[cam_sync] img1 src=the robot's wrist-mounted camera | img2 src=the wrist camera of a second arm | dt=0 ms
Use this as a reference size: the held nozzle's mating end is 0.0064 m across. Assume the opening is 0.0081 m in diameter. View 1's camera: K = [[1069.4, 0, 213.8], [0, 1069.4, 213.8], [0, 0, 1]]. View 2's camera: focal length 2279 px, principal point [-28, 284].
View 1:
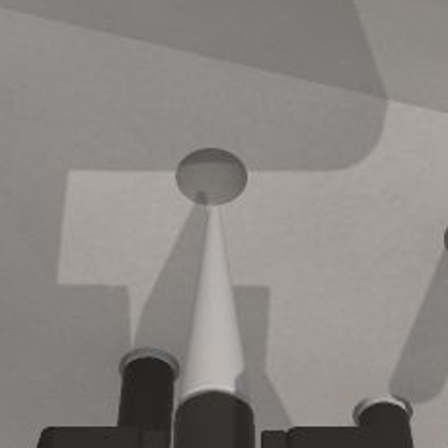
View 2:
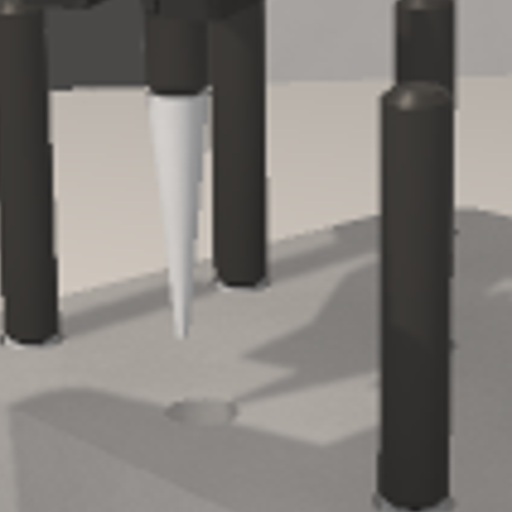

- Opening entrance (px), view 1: [211, 177]
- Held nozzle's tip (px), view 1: [214, 211]
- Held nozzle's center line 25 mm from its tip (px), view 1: [214, 396]
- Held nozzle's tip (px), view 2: [182, 335]
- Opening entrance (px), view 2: [202, 411]
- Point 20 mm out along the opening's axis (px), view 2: [198, 235]
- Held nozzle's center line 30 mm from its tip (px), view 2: [177, 58]
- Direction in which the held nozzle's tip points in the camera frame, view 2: [0.04, 0.96, 0.27]
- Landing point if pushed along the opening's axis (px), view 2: [184, 417]
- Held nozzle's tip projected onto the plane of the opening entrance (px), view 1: [215, 158]
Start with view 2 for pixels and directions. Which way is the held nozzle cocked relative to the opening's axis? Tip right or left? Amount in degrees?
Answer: 0°
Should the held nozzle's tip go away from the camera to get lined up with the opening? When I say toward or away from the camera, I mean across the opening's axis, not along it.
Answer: Yes
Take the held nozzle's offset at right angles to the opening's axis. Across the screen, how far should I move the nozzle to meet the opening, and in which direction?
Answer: 1.9 mm to the right
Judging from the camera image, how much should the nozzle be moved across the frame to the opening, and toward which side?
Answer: 1.9 mm toward the right
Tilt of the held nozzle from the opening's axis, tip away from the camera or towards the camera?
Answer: Towards
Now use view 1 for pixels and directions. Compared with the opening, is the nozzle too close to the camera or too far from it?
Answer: Too close
